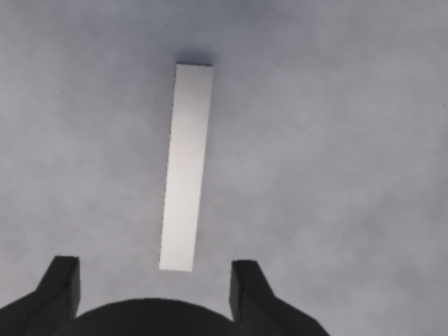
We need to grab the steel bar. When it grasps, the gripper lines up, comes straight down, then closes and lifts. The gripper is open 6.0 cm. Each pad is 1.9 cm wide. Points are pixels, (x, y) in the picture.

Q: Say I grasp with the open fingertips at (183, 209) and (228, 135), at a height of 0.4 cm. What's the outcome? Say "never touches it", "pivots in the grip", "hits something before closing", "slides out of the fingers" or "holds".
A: hits something before closing
